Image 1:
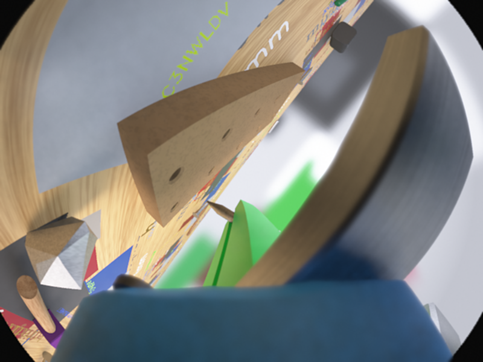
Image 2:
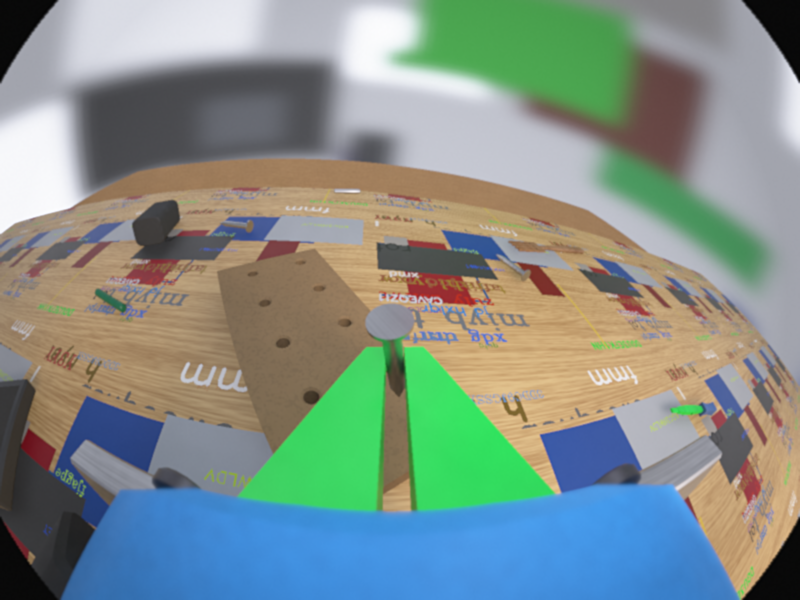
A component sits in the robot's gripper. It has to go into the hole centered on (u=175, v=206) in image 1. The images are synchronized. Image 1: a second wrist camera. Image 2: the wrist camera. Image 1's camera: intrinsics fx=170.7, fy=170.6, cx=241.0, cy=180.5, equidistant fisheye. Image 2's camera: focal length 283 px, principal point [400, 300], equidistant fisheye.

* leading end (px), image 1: [206, 201]
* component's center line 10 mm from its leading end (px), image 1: [226, 213]
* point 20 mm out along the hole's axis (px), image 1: [209, 235]
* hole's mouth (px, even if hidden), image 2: [429, 423]
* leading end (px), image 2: [399, 396]
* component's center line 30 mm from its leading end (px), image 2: [390, 330]
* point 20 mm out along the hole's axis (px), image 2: [446, 387]
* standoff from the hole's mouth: 9.9 mm
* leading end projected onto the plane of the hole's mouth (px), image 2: [394, 412]
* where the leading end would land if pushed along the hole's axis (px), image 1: [189, 186]

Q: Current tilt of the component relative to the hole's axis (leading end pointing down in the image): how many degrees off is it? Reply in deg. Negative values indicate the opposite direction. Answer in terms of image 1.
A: 5.9

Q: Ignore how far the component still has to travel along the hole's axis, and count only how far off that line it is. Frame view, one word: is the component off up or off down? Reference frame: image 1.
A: up

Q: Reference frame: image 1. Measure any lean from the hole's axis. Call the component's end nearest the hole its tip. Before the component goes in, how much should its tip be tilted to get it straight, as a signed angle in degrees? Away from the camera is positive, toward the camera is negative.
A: -12.0°

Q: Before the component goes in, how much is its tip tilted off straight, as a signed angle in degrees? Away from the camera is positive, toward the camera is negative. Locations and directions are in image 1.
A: +12.0°
